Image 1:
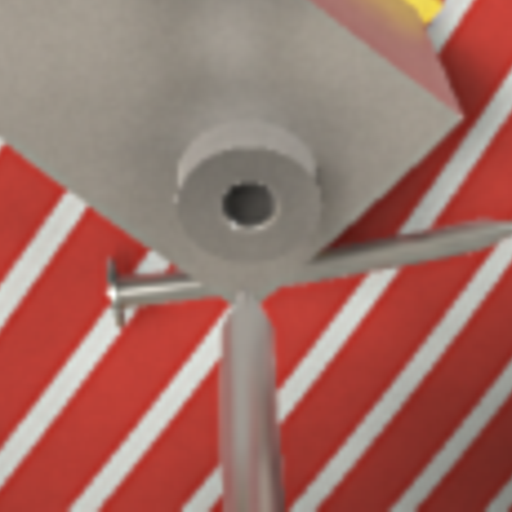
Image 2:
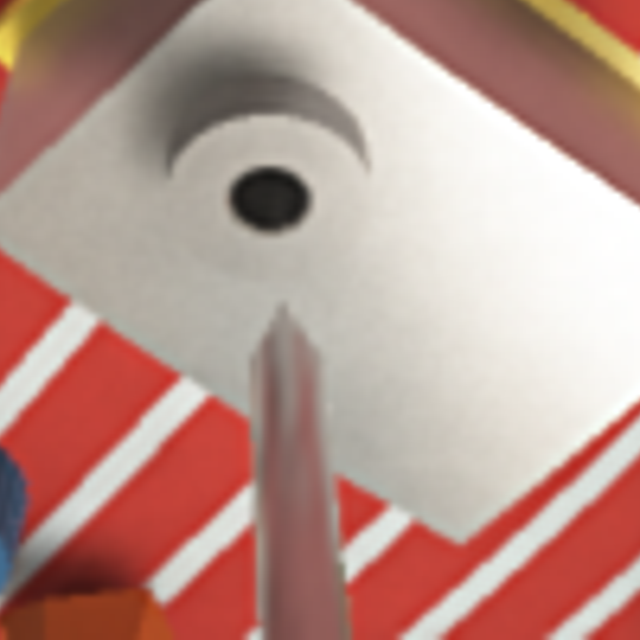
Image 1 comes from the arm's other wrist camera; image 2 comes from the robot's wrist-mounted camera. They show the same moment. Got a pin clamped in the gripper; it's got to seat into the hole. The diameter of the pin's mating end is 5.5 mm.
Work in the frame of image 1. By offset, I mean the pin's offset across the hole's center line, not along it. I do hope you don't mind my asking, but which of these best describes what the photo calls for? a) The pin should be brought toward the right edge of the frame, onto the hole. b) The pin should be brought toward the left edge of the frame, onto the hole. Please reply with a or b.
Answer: a

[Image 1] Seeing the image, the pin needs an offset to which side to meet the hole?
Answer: The right
